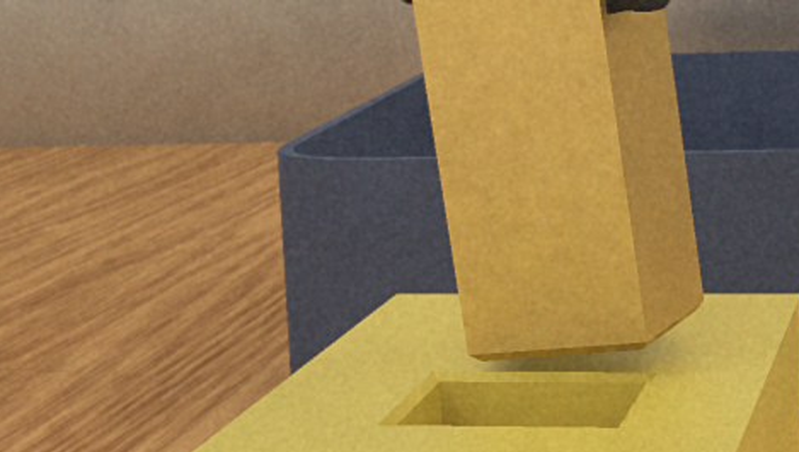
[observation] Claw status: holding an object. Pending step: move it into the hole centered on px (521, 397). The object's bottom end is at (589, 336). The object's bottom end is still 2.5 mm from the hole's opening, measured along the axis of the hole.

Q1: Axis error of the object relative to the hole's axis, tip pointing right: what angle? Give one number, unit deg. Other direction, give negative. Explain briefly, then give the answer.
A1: Tip at (589, 336)
30 mm back along its center line: (552, 84)
If it were straight, that would be at (582, 81)
The difference has a component of 29.3 px left
At about 8.66 px/mm, that's 29.3 / 8.66 = 3.4 mm
Its top leans asin(3.4 / 30) = 7° that way, so its tip points right
=> 7
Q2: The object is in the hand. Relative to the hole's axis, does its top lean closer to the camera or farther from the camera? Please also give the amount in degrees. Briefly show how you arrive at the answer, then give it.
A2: Tip at (589, 336)
30 mm back along its center line: (552, 84)
If it were straight, that would be at (582, 81)
The difference has a component of 0.5 px farther from the camera
At about 0.82 px/mm, that's 0.5 / 0.82 = 0.6 mm
Its top leans asin(0.6 / 30) = 1° that way, so its tip points closer to the camera
=> farther, 1°
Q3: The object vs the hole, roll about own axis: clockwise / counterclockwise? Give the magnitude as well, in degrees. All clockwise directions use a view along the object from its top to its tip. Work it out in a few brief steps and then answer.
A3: Across its tip, its midline runs from (512, 342) to (669, 330)
Matched to the hole, that would run from (508, 345) to (672, 327)
So it's rolled about 10° clockwise
=> clockwise, 10°
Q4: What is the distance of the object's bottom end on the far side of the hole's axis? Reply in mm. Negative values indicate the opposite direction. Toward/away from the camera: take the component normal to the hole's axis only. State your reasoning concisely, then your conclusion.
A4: Tip at (589, 336), hole at (521, 397)
Gap along the axis ≈ 2.5 mm
Pushed straight in, it lands at (590, 356)
Its miss has a component of 38.6 px farther from the camera
Scale that way ≈ 1.9 px/mm
Offset = 38.6 / 1.9 = 20.3 mm
=> 20.3
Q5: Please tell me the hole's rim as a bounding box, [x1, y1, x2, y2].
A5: [388, 373, 646, 425]
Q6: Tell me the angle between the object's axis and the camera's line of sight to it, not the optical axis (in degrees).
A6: 79°
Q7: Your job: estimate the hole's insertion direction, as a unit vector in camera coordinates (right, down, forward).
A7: [0.04, 0.97, 0.23]
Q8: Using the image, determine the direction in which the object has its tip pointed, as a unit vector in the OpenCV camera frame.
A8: [0.15, 0.97, 0.21]
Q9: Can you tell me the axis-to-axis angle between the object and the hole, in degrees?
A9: 7°
